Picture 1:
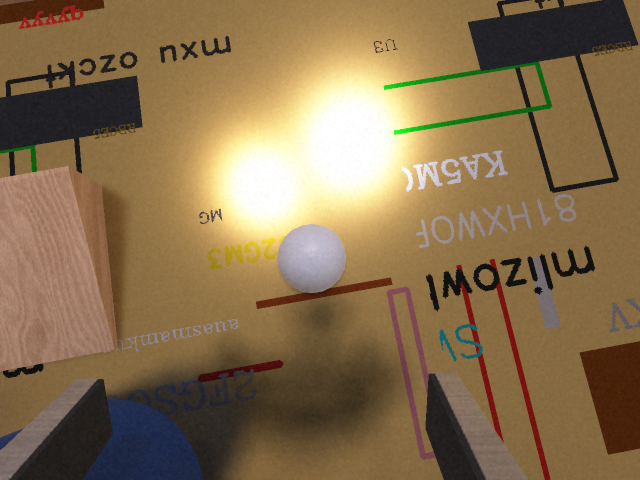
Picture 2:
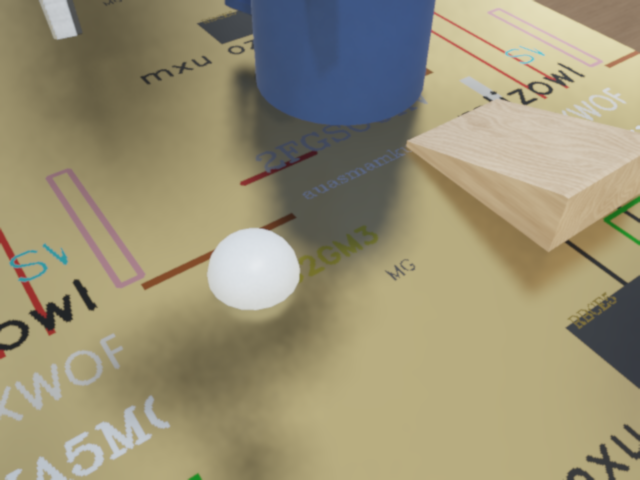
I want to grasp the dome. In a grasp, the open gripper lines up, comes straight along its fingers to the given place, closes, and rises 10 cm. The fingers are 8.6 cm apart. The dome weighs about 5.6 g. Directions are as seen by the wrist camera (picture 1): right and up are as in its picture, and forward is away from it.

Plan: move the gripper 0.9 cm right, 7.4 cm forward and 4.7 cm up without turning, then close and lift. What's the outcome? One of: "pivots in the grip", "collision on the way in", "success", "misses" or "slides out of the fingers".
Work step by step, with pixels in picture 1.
Open fingertips: [214, 235] and [403, 232]
Their height above the table: 1.2 cm
Way in: clear.
The fingers overlap it by 0.9 cm from their tips.
They meet a corner or a slope.
That's too steep for friction to hold.
Answer: slides out of the fingers
